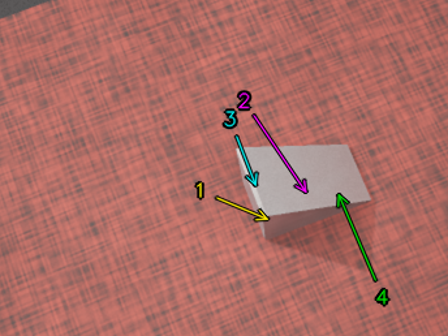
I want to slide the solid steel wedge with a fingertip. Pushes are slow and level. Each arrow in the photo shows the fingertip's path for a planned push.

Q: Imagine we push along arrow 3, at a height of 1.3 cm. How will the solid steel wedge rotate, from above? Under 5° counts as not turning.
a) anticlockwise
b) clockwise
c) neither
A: a
